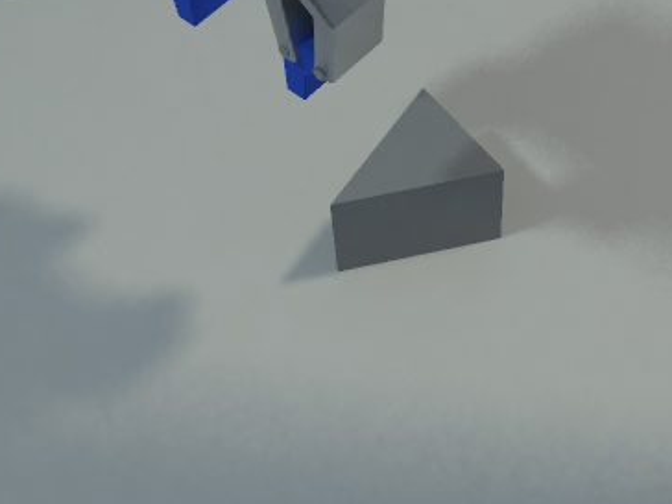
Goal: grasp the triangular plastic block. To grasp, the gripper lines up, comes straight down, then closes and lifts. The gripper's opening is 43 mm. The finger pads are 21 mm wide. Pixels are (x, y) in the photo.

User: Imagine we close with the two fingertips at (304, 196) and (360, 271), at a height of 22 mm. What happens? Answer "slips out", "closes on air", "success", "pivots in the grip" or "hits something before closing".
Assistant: success
